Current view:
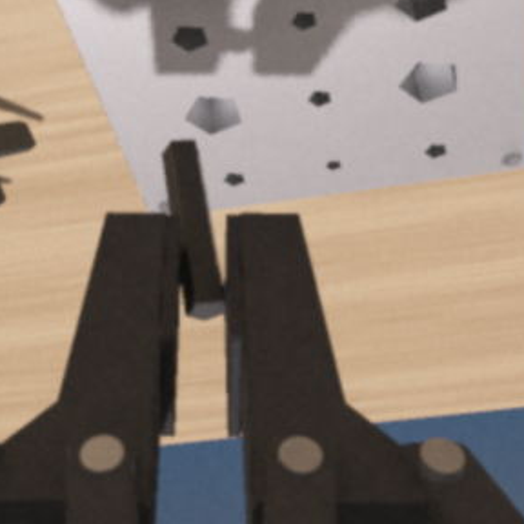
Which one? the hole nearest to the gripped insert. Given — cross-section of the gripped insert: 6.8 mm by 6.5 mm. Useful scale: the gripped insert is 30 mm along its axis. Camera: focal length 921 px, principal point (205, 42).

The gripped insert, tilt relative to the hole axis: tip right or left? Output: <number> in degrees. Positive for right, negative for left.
-9
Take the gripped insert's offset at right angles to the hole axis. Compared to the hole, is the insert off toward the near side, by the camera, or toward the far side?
Toward the far side, 1.2 mm.
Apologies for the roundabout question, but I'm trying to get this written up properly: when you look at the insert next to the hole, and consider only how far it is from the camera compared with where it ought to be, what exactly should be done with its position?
Move it closer to the camera
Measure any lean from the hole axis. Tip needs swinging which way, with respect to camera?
Away from the camera.
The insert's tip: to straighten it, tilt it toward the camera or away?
Away, by 7°.
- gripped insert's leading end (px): (181, 148)
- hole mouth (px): (189, 39)
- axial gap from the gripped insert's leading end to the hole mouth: 26.5 mm
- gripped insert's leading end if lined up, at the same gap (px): (187, 143)
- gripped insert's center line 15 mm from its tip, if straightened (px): (179, 219)
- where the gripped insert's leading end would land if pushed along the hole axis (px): (184, 44)
